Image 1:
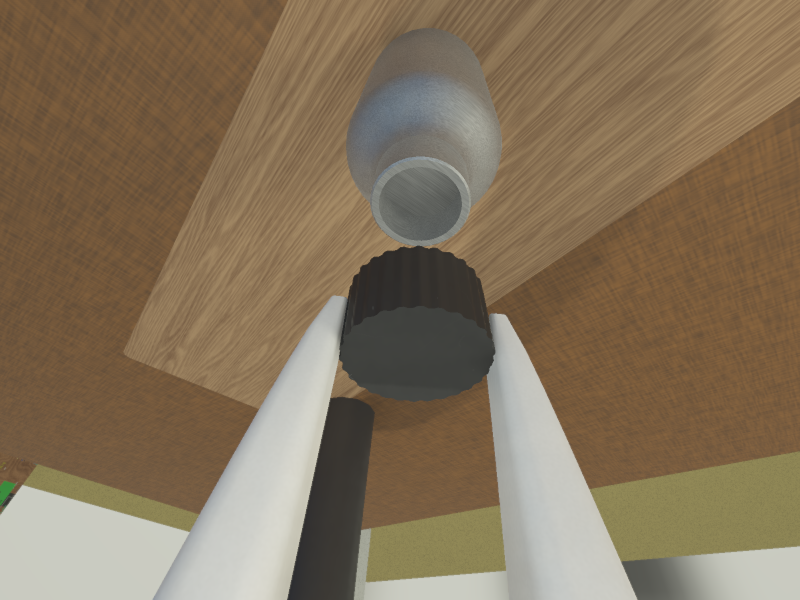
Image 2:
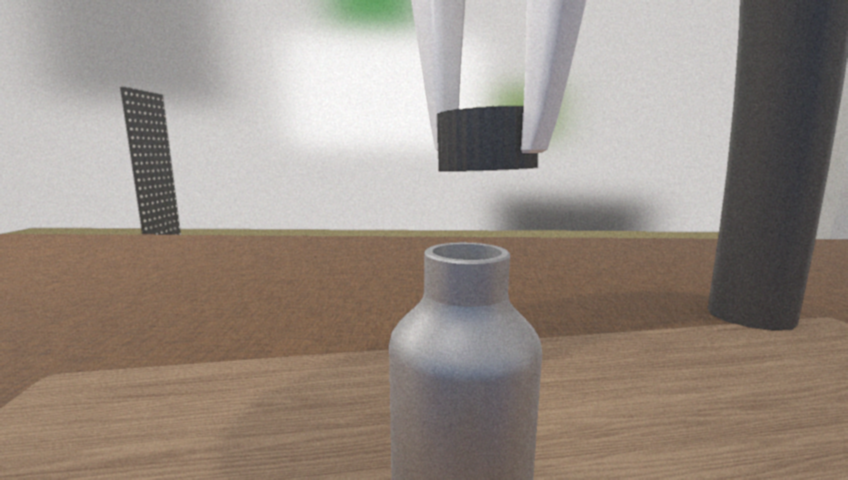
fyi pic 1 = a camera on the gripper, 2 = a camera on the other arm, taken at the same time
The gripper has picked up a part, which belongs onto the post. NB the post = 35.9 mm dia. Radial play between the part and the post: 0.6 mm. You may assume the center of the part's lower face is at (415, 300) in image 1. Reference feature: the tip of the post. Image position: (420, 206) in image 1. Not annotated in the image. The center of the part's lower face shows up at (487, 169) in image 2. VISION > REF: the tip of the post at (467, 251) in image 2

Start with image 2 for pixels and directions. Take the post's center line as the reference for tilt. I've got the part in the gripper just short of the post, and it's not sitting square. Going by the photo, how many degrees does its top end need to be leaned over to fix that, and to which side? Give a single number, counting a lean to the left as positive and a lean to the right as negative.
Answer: -3°
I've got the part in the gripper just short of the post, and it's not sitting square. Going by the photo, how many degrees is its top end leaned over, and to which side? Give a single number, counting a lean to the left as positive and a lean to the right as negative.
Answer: 3°
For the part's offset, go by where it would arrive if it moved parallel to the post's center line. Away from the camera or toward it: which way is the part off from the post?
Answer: away
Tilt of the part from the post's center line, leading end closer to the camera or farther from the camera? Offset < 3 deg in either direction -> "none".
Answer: none
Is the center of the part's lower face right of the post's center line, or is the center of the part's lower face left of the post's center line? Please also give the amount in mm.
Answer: Right, 7.6 mm
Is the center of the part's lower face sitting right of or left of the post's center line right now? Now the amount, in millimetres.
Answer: Right, 7.6 mm
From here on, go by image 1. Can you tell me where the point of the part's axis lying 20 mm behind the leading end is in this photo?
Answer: (416, 350)
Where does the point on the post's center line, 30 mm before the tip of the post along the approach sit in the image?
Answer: (417, 259)
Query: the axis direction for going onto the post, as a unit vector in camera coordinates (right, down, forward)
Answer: [0.07, -0.70, 0.71]
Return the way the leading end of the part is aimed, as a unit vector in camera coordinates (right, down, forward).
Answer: [0.02, -0.70, 0.72]
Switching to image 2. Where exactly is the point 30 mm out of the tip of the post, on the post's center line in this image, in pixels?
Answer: (468, 179)
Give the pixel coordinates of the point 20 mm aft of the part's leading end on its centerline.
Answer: (487, 121)
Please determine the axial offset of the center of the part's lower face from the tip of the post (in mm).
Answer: 33.5 mm
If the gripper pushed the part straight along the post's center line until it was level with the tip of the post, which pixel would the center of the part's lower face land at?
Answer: (484, 246)
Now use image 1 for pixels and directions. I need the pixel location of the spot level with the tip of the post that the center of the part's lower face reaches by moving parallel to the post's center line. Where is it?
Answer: (418, 238)
